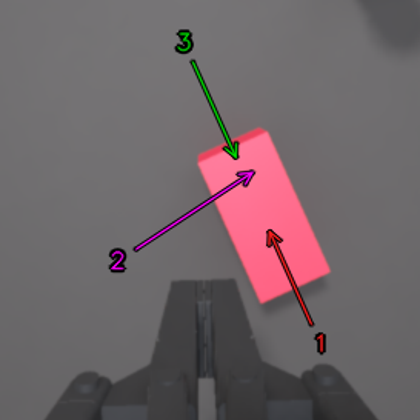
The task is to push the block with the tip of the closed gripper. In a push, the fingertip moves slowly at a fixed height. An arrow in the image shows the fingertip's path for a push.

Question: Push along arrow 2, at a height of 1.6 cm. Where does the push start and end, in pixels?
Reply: From [135, 249] to [252, 172]

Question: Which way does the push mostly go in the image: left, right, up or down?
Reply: right

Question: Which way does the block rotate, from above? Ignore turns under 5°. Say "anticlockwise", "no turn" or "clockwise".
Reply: clockwise
